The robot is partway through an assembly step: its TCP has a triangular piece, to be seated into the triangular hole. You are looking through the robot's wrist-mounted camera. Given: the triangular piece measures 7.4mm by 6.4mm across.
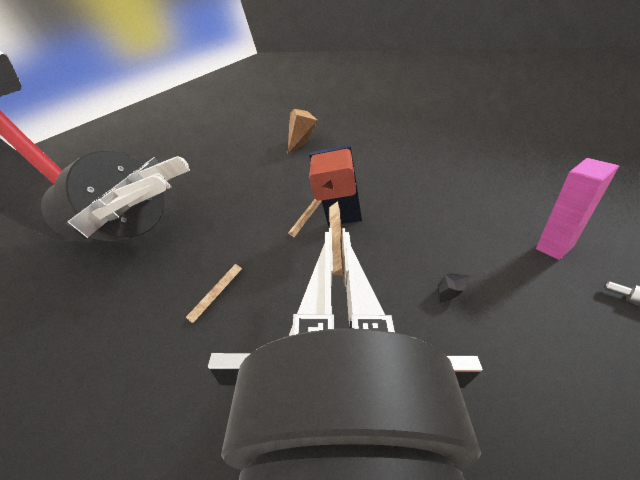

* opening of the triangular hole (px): (328, 185)
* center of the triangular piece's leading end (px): (335, 206)
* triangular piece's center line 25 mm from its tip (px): (336, 231)
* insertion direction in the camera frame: [0.02, -0.69, 0.72]
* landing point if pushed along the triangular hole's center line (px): (335, 188)
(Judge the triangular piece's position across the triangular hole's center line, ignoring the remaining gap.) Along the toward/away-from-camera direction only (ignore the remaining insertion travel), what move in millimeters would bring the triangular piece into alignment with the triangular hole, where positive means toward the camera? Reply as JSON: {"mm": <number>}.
{"mm": 2.4}
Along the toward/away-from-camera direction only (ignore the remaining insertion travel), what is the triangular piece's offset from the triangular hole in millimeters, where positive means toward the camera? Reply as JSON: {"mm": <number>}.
{"mm": -2.4}
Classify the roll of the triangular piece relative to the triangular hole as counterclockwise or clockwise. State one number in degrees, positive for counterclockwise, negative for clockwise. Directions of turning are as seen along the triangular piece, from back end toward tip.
0
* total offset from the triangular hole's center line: 0.51 cm
